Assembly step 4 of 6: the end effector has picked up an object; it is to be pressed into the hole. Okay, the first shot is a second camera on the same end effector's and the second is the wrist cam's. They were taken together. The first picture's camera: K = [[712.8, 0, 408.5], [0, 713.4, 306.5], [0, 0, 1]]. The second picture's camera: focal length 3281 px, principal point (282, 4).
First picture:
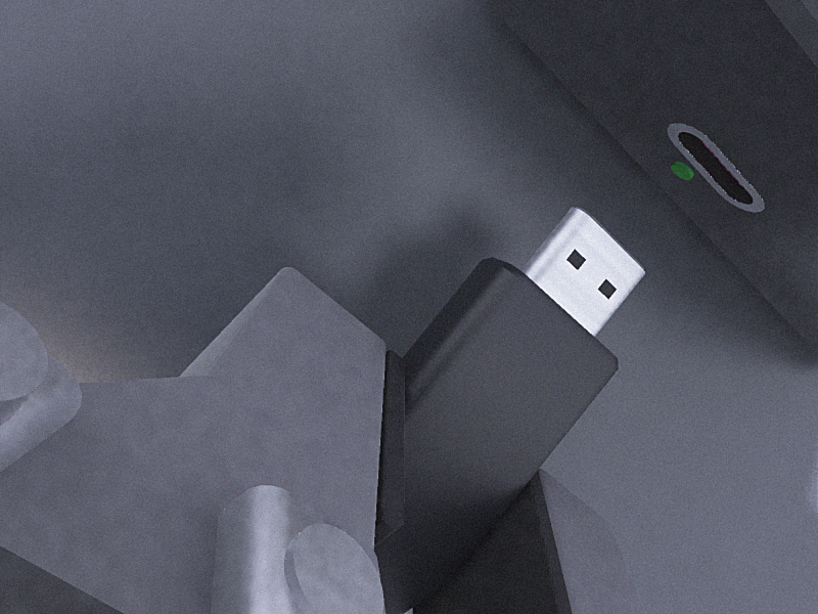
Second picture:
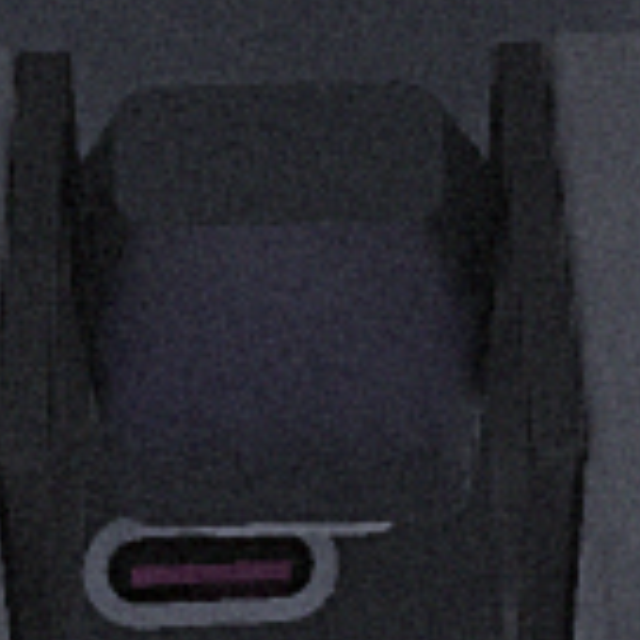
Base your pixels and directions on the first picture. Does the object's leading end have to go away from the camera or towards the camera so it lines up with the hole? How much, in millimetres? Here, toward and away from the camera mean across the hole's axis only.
Away, 2.3 mm
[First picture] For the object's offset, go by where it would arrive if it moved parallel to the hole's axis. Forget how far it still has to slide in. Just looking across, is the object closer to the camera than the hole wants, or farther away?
closer
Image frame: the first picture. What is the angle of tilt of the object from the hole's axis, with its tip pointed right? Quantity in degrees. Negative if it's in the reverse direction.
-1
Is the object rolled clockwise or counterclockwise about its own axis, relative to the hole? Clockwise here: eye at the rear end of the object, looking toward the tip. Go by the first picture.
Clockwise
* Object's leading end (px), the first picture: (610, 239)
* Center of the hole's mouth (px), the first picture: (715, 168)
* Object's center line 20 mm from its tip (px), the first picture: (449, 439)
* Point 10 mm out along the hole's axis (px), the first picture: (637, 263)
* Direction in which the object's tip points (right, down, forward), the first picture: [0.63, -0.78, 0.02]
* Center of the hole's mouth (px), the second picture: (210, 567)
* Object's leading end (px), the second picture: (296, 505)
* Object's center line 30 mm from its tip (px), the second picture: (282, 214)
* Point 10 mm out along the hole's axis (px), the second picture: (203, 495)
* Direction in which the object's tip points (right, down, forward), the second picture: [0.02, 0.43, 0.90]
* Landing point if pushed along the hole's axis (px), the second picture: (297, 579)
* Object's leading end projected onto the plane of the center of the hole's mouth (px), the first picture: (693, 137)
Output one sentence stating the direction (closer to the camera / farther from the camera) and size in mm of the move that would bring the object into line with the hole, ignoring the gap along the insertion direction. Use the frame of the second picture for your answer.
Move it 0.7 mm farther from the camera.
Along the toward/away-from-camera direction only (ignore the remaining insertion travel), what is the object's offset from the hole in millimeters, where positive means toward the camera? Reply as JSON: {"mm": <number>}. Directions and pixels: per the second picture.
{"mm": 0.7}
